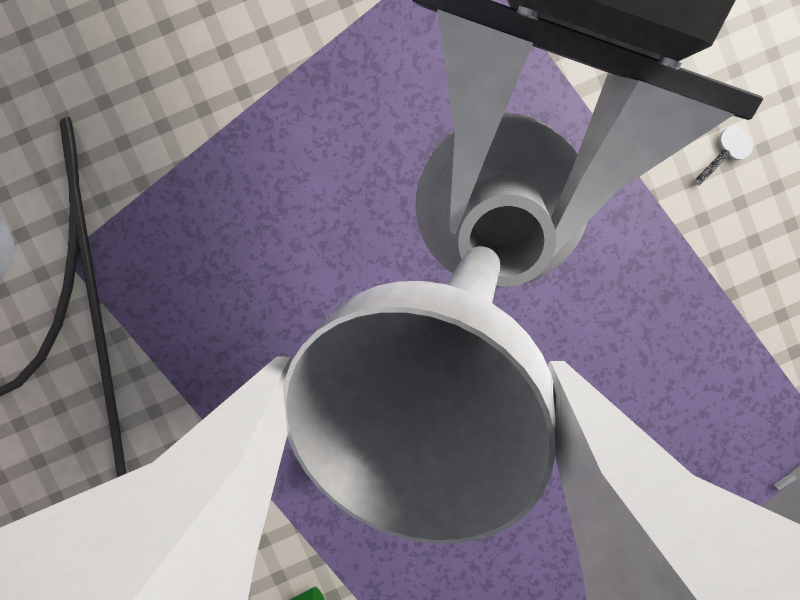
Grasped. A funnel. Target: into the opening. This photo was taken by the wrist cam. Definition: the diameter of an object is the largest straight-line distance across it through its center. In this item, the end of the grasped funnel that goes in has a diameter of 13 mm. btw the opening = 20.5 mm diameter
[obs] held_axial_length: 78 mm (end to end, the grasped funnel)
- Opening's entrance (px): (506, 242)
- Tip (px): (481, 264)
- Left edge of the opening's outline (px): (469, 245)
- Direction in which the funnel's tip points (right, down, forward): [0.27, -0.38, 0.88]
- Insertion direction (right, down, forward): [0.13, -0.39, 0.91]
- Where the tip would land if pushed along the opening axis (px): (481, 258)
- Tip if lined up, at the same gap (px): (507, 248)

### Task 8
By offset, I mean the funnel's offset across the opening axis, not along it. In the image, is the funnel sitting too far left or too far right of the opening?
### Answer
Left

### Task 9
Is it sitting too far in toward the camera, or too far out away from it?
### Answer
Too far out away from it

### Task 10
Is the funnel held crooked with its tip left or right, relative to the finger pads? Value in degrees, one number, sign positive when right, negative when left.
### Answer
13

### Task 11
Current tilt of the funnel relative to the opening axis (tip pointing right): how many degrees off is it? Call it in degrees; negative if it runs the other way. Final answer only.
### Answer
8

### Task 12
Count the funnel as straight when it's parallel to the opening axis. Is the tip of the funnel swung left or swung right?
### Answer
It's swung right.
